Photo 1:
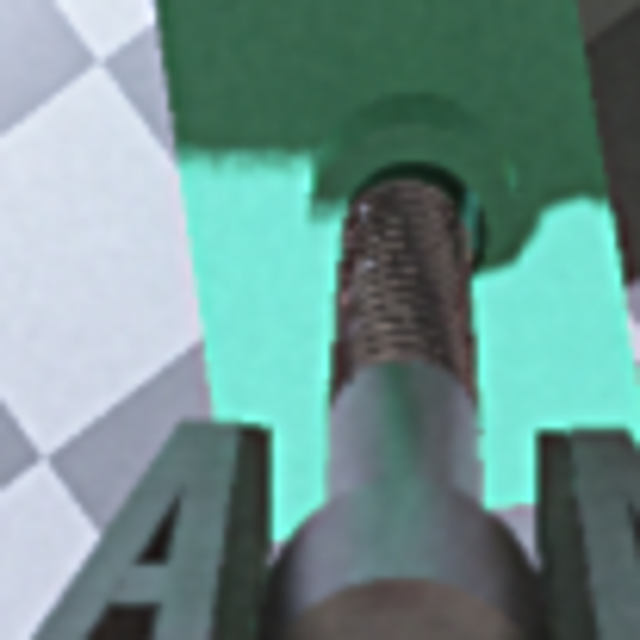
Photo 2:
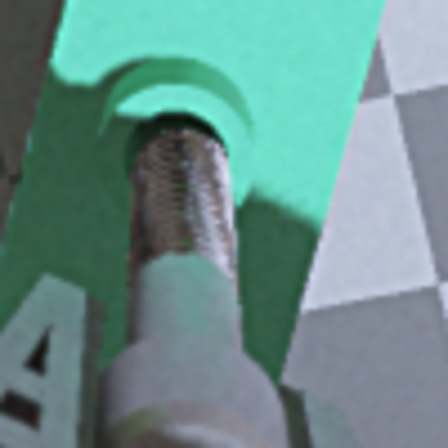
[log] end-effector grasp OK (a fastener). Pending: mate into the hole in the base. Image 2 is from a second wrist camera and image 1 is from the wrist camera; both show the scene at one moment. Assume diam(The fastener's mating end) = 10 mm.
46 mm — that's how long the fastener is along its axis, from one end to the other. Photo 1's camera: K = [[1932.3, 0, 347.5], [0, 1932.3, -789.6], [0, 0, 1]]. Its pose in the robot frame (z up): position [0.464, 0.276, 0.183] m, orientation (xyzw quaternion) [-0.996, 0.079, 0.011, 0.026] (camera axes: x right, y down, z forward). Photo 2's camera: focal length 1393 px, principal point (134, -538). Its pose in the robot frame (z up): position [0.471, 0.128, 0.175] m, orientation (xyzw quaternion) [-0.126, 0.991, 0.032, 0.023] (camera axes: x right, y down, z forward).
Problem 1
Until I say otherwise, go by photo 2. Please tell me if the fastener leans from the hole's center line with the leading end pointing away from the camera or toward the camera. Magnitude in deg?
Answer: away, 3°
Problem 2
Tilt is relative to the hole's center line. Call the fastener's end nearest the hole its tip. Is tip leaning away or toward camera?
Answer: away
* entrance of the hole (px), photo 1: (414, 235)
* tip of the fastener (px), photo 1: (403, 242)
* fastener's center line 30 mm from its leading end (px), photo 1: (403, 520)
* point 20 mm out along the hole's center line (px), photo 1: (416, 383)
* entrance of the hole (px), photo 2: (175, 160)
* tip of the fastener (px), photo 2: (181, 174)
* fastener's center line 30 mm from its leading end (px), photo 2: (183, 365)
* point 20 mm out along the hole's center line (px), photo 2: (170, 285)
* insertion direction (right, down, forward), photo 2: [0.05, -0.06, 1.00]
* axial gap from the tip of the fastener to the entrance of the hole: 2 mm
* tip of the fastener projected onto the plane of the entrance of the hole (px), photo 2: (181, 165)
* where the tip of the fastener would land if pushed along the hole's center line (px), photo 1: (403, 232)
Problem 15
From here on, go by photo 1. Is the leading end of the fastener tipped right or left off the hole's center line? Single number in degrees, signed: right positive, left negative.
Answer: 0
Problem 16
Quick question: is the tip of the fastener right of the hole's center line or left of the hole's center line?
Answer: left
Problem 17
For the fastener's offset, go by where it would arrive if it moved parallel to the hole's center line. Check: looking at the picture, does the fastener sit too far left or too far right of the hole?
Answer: Too far left
